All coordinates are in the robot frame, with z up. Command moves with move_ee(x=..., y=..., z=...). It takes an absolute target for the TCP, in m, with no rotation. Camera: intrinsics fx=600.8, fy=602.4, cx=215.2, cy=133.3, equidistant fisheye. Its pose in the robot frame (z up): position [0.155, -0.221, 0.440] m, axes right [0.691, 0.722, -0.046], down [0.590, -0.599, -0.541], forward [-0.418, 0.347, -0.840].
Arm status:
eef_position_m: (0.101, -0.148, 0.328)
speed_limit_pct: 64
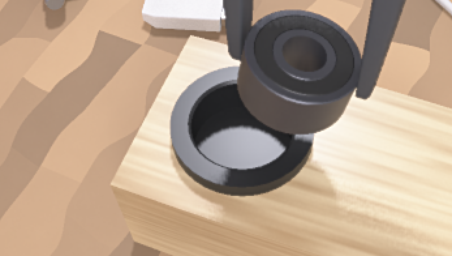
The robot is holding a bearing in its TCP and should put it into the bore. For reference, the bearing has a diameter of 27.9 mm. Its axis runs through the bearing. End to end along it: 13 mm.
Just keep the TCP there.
move_ee(x=0.101, y=-0.148, z=0.328)
